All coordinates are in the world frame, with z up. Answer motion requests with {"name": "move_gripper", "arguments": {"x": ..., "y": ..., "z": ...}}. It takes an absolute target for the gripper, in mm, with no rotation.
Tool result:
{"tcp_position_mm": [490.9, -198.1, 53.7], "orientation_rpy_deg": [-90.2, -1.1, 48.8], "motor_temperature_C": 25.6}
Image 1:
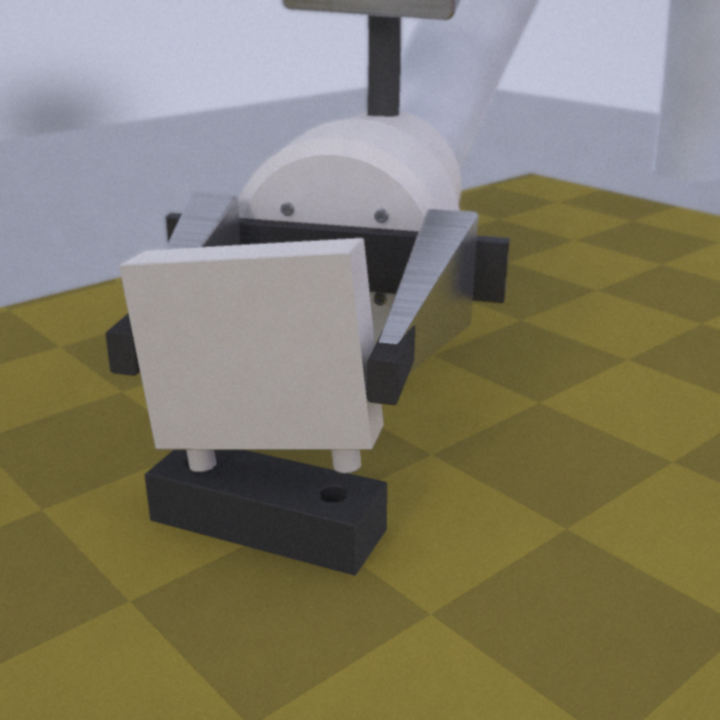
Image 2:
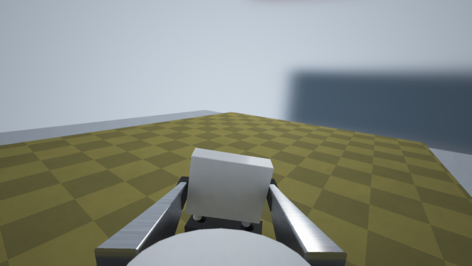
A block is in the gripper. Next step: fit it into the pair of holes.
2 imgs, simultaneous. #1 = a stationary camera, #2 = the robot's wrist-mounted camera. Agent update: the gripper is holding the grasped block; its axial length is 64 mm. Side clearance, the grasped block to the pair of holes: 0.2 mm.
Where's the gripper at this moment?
[490.9, -198.1, 53.7]
